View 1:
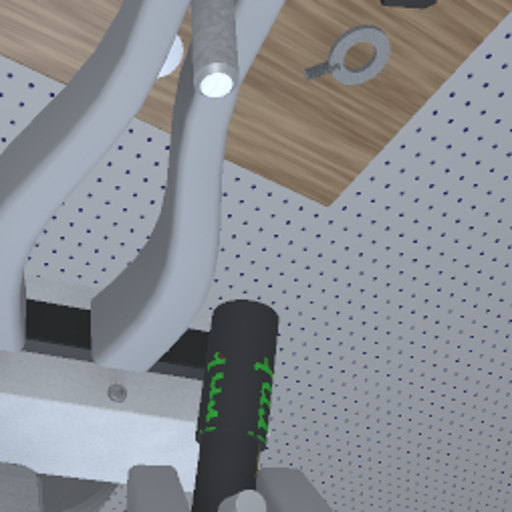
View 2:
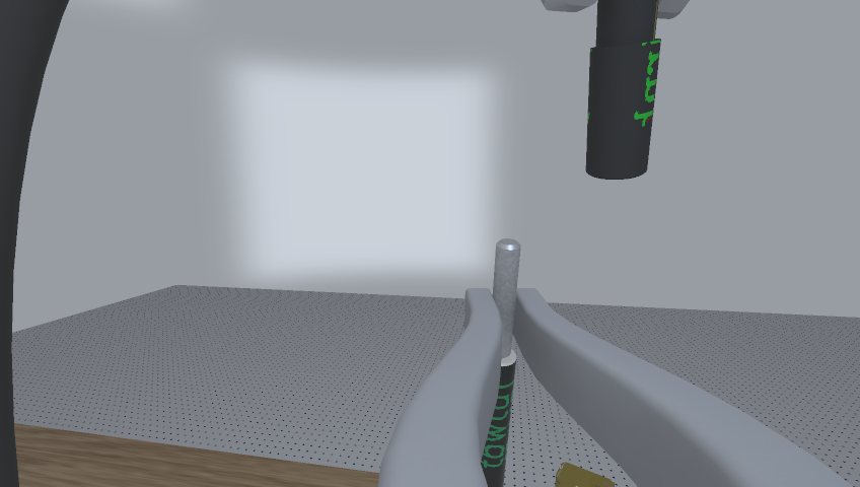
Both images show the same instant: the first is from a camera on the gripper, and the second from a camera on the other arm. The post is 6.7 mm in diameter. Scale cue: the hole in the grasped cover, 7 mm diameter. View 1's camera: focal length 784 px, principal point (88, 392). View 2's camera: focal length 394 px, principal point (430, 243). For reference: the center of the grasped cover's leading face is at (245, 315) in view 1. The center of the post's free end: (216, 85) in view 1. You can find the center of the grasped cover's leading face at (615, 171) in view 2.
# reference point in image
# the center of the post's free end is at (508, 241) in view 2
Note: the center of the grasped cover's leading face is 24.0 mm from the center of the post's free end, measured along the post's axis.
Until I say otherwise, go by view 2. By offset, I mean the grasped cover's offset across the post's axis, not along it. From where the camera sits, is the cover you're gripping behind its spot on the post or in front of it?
In front

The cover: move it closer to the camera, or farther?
Farther

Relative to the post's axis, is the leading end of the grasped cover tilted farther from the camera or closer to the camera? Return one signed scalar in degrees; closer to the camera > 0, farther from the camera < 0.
-6

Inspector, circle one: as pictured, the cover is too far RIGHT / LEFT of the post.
Right

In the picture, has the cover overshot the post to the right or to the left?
It has overshot to the right.

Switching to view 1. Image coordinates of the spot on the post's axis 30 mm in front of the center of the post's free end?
(225, 255)

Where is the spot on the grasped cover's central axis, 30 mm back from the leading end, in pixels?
(224, 489)

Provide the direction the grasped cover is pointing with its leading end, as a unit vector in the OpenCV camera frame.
[0.18, -0.91, 0.38]

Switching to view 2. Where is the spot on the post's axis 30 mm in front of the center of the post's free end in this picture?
(518, 127)

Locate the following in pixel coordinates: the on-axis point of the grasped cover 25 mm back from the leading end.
(625, 27)

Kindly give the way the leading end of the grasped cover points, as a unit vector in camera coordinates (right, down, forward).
[0.14, 0.89, 0.44]

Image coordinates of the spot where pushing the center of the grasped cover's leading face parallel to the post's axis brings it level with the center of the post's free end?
(595, 280)

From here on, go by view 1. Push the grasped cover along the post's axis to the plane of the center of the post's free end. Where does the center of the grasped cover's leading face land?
(238, 198)
